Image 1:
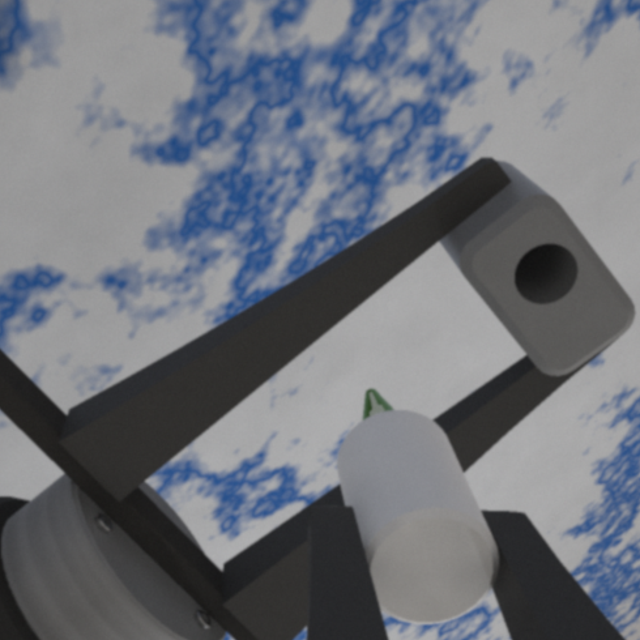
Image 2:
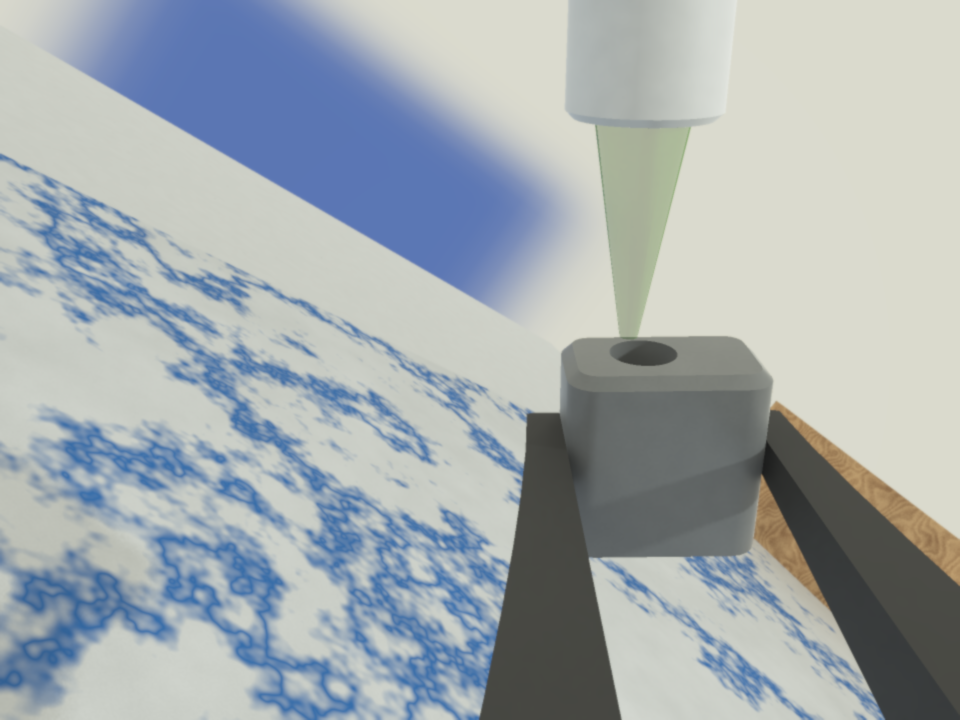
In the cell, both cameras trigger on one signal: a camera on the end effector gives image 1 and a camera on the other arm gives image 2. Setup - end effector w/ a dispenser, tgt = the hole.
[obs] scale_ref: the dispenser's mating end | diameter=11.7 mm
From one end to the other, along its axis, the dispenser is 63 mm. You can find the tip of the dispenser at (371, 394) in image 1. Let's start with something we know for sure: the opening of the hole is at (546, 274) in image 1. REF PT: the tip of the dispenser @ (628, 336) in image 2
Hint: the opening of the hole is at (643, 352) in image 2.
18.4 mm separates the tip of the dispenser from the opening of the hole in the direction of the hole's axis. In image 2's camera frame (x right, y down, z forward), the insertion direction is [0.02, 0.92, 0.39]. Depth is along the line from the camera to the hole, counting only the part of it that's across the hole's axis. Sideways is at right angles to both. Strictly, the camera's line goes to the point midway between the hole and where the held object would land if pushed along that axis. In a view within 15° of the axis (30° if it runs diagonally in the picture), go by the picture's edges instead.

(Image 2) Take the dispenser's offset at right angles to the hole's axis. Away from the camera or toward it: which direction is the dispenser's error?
Toward the camera.
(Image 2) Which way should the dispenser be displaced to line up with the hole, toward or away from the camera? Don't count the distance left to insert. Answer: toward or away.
away
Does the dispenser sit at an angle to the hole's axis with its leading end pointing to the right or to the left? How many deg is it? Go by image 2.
1 deg left
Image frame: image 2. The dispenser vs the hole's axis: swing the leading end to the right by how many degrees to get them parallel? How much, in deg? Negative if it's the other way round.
1
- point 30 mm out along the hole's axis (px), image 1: (592, 323)
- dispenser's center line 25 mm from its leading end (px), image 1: (390, 451)
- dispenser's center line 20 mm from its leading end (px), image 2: (638, 186)
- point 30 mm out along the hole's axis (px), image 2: (653, 188)
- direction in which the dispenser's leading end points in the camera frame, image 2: [0.00, 0.92, 0.39]
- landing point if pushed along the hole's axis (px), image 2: (621, 457)
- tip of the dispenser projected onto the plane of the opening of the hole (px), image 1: (359, 360)
